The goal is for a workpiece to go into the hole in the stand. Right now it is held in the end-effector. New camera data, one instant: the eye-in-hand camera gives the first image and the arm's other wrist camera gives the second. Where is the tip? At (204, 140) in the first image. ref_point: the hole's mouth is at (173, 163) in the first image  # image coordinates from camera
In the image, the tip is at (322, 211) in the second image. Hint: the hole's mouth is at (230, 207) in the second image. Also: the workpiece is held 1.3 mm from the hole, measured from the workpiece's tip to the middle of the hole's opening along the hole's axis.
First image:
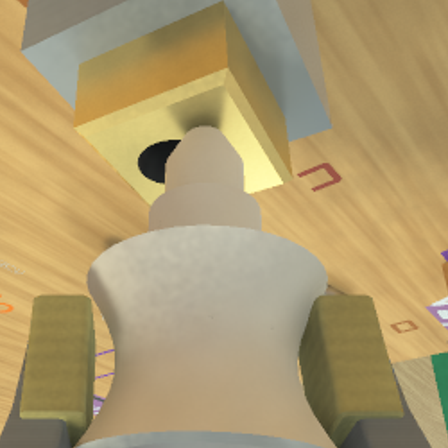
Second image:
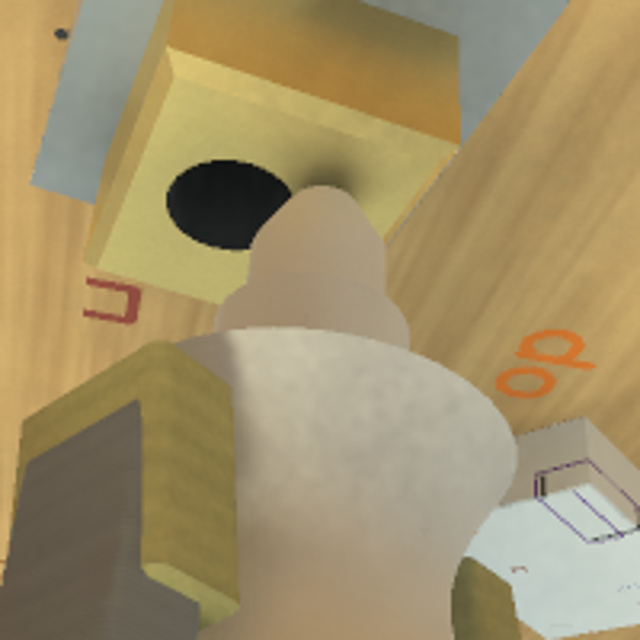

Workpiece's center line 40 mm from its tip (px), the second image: (292, 518)
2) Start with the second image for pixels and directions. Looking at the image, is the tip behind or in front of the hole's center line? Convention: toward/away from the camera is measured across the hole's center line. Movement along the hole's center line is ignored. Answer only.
In front
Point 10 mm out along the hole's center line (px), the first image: (173, 202)
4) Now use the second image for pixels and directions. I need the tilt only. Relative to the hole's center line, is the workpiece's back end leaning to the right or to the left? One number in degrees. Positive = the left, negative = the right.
1
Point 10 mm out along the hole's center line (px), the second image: (221, 273)
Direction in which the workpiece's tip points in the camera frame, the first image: [0.05, -0.87, 0.49]
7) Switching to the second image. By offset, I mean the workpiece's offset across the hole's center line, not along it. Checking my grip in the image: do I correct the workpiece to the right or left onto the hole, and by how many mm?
Left, 11 mm
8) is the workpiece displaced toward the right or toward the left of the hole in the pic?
toward the right
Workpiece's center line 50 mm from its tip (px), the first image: (205, 381)
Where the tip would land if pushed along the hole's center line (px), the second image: (323, 203)
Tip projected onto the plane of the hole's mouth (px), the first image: (204, 134)
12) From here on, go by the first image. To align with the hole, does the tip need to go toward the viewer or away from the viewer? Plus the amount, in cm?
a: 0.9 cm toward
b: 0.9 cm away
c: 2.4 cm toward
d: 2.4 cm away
b
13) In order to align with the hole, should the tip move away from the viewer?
Yes
